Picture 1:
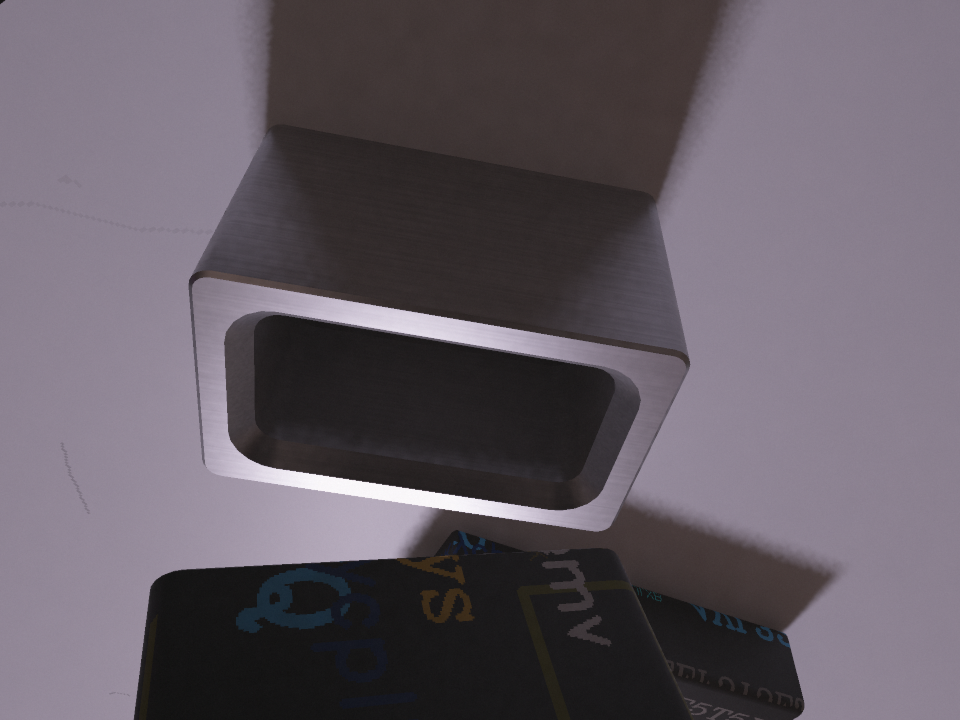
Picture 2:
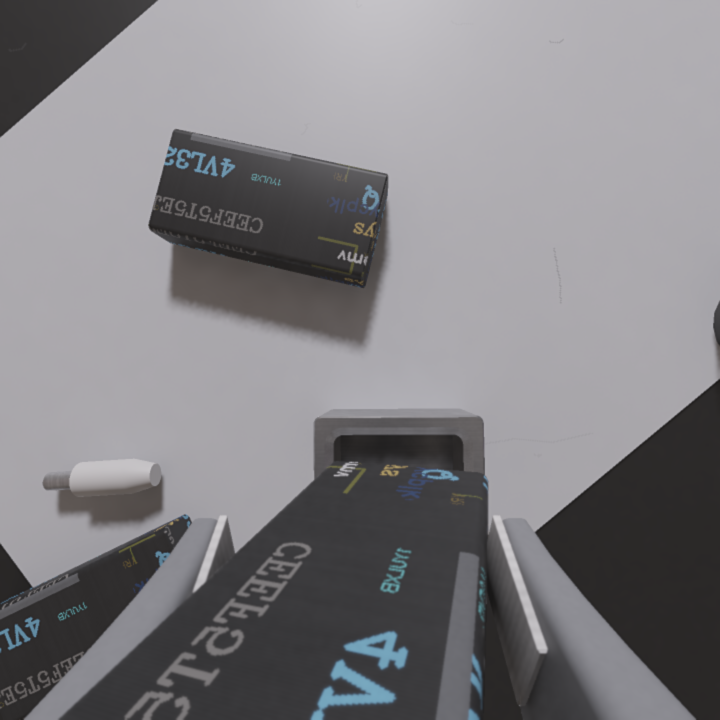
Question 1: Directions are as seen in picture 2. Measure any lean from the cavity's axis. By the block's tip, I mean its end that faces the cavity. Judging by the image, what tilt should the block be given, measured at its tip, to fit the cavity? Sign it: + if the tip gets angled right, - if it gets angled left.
-14°

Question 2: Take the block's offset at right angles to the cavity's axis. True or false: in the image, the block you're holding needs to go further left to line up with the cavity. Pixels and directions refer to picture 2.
True

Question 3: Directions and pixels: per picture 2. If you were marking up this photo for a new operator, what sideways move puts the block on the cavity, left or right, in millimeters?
Left, 0.7 mm

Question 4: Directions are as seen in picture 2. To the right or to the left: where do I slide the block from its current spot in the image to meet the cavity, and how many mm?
To the left, 0.7 mm

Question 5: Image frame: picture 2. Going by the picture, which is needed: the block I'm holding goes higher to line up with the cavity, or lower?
higher

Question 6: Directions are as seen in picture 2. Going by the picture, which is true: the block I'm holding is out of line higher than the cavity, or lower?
lower

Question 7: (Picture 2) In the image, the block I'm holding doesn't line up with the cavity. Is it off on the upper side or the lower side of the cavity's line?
lower

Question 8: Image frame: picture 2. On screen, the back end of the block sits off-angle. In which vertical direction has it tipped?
Down

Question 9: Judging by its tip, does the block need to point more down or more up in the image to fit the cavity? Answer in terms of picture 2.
down
